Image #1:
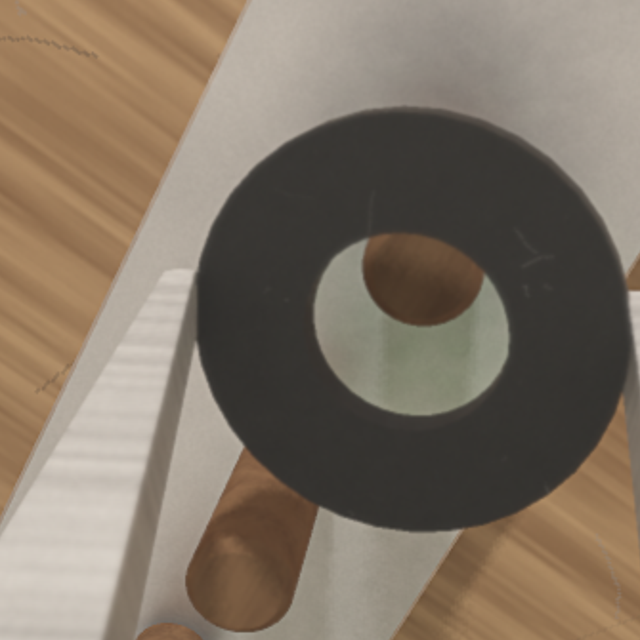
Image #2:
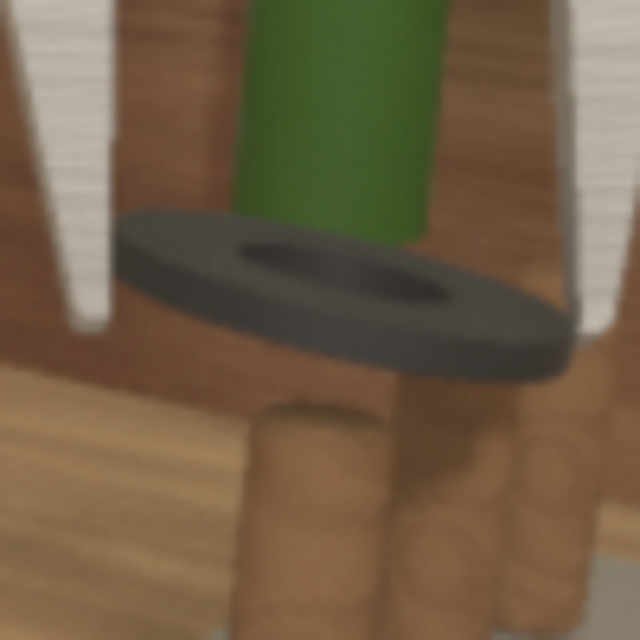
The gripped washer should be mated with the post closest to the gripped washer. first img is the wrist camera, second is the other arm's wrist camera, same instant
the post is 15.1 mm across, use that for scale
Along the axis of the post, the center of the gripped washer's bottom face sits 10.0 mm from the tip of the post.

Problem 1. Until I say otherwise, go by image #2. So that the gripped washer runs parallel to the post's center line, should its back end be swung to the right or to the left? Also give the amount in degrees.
Left, 7°
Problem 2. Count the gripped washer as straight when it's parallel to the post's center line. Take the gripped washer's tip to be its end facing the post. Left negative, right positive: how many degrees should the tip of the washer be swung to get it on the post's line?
7°
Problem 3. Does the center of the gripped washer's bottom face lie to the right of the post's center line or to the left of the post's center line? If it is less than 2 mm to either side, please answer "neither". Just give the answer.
neither
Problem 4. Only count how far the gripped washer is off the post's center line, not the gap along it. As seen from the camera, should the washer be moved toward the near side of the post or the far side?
near
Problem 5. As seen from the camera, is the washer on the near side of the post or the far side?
far
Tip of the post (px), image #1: [422, 272]
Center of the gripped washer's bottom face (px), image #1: [411, 322]
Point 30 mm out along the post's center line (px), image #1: [407, 359]
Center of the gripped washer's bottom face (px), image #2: [336, 314]
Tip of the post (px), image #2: [324, 415]
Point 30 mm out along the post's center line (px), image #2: [355, 125]
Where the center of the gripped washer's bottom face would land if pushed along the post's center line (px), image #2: [326, 409]
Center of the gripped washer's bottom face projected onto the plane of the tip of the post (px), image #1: [416, 295]
